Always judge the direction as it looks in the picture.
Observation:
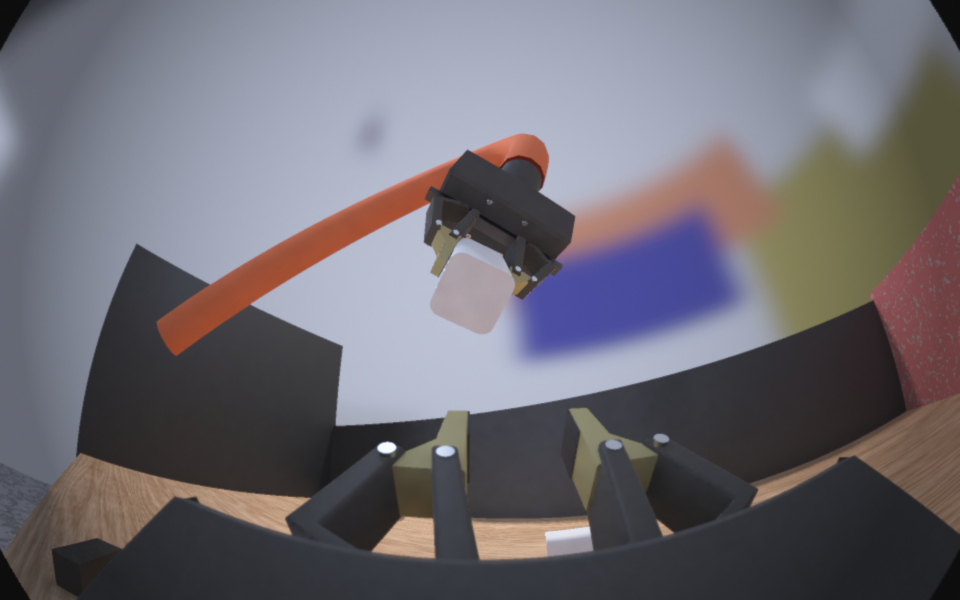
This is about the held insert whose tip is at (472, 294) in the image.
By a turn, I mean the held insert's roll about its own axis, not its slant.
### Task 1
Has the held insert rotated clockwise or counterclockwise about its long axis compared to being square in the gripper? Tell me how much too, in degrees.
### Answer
counterclockwise, 4°
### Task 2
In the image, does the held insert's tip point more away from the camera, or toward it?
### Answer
toward
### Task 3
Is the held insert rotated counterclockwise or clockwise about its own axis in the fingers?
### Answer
counterclockwise
